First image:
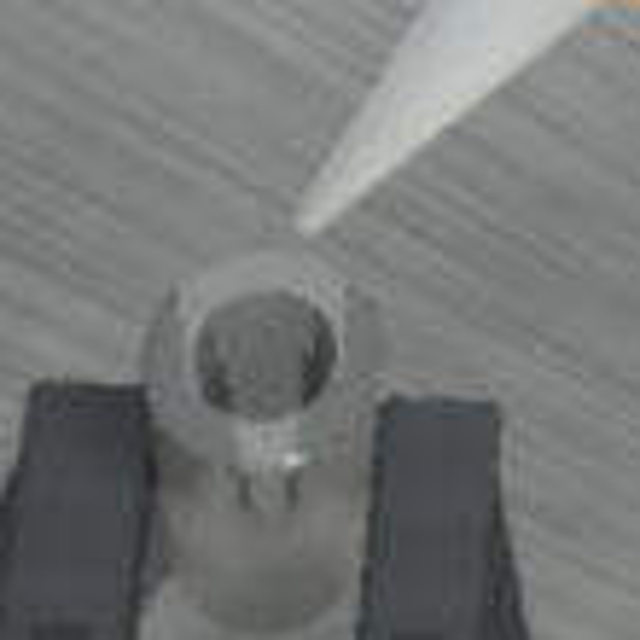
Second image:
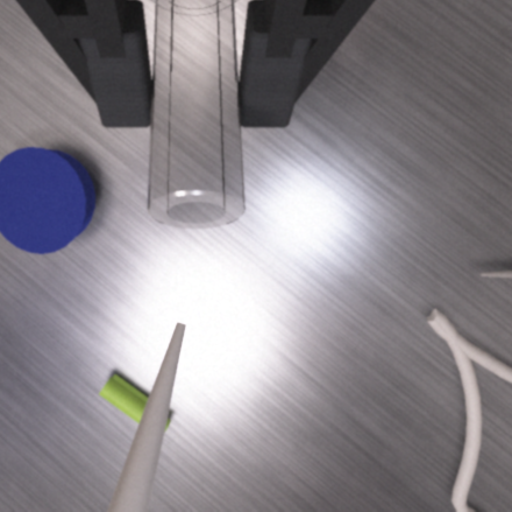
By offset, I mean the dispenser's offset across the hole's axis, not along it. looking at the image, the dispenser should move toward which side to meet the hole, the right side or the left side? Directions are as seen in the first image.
the left side
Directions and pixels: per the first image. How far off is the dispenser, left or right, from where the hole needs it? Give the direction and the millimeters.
2.4 mm right
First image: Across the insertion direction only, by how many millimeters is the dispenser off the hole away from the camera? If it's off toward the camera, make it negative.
+2.9 mm
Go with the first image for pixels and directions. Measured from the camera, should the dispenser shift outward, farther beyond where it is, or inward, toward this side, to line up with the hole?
Inward
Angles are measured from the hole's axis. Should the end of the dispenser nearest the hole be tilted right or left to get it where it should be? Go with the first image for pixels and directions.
right
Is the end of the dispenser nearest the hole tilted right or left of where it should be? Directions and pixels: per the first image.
left
